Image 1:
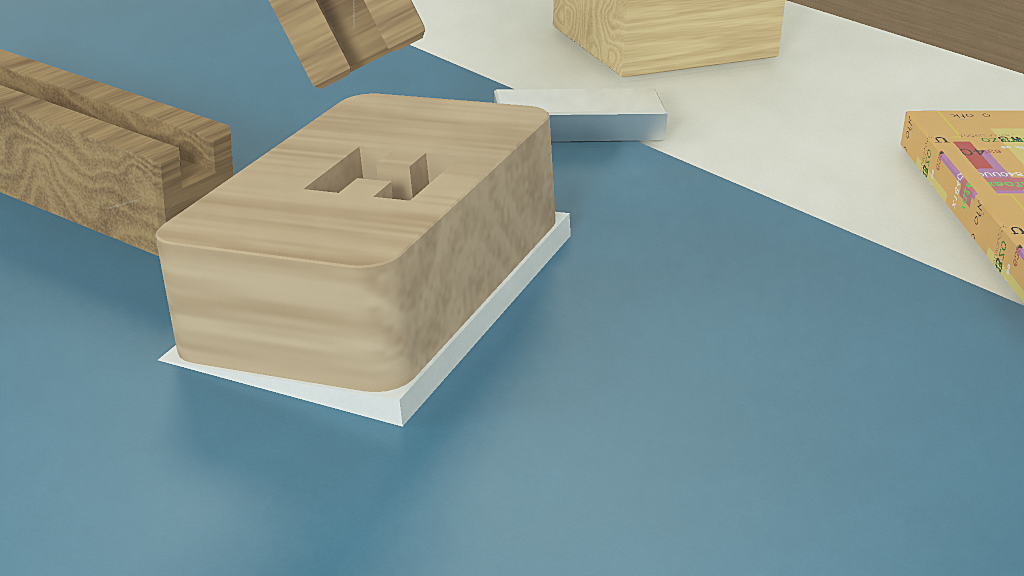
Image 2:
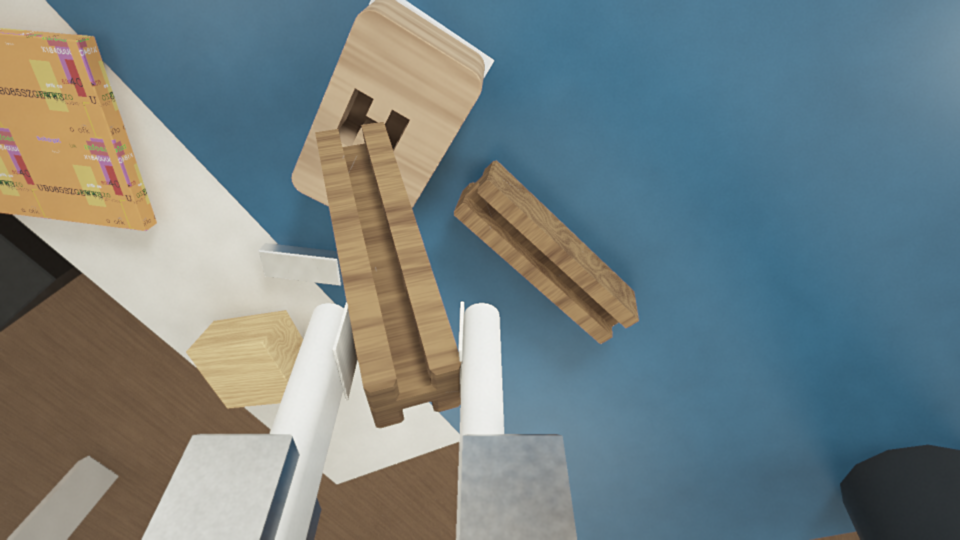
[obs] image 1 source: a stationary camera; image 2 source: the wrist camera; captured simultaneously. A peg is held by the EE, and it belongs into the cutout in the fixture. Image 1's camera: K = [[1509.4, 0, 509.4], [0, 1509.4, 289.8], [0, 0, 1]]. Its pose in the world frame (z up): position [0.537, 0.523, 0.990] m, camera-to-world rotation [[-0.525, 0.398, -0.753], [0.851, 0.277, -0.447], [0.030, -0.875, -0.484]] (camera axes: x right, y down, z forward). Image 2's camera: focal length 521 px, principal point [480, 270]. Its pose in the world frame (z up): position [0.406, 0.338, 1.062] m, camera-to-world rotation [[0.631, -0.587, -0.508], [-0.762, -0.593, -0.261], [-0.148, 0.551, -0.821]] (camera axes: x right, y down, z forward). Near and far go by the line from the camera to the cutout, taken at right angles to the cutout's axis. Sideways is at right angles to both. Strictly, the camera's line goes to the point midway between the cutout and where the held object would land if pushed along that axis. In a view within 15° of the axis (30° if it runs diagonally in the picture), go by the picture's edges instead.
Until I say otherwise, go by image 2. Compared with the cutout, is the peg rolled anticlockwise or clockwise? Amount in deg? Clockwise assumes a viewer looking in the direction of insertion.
30.6° anticlockwise
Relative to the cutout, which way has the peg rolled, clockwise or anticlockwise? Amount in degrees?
30.6° anticlockwise
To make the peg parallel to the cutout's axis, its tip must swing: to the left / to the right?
right
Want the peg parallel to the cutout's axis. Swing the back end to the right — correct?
no
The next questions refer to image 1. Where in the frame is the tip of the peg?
[373, 60]
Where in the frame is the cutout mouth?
[383, 172]
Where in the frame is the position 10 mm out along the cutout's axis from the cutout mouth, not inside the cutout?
[378, 127]
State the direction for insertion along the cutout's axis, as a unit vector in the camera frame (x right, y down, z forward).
[0.07, 0.89, 0.45]
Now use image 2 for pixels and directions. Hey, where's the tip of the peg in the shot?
[354, 152]
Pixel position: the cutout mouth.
[370, 129]
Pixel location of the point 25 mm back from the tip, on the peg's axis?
[365, 196]
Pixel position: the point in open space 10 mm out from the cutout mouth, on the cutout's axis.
[365, 138]
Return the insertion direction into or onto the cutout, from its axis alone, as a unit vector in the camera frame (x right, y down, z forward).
[0.06, -0.60, 0.80]
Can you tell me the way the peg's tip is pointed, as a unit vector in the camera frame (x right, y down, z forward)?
[-0.30, -0.75, 0.59]
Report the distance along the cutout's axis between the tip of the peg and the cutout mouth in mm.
25 mm
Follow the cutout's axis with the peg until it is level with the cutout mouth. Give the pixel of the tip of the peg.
[369, 127]
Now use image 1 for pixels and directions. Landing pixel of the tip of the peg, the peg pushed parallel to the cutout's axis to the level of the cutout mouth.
[386, 173]
